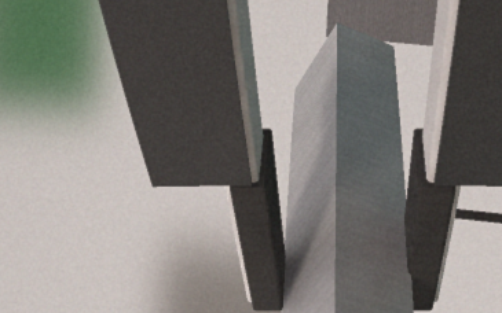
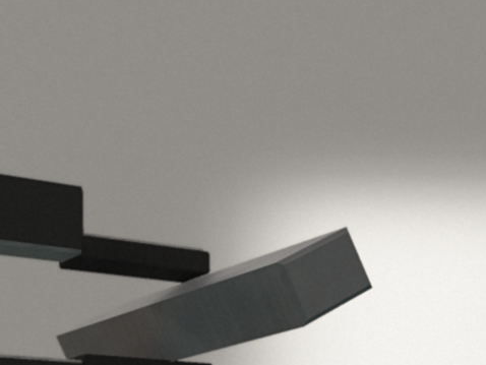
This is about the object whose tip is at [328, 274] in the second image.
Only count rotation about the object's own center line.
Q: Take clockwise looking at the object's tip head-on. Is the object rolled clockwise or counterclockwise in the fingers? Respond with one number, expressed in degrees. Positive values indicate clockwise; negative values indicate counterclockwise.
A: -27
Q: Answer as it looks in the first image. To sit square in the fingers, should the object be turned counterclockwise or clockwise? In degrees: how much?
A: Counterclockwise, 27°
